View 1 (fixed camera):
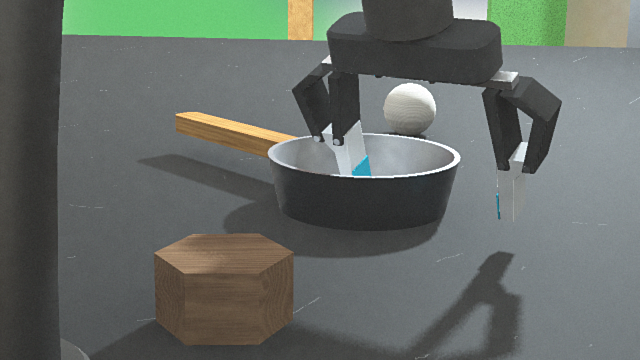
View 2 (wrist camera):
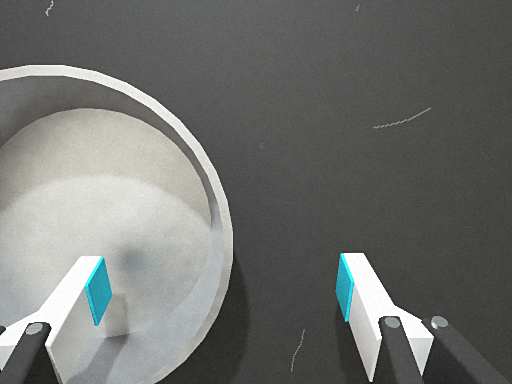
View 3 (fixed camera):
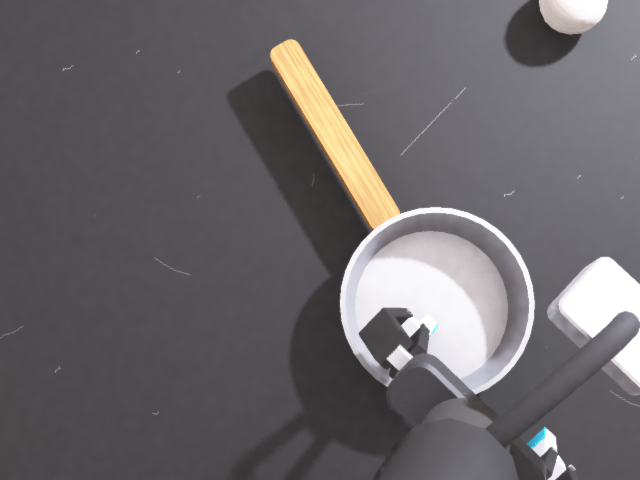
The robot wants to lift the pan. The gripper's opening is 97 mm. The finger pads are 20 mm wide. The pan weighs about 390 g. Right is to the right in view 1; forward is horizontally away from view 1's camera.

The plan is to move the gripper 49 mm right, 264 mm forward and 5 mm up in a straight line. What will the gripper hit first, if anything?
The pan
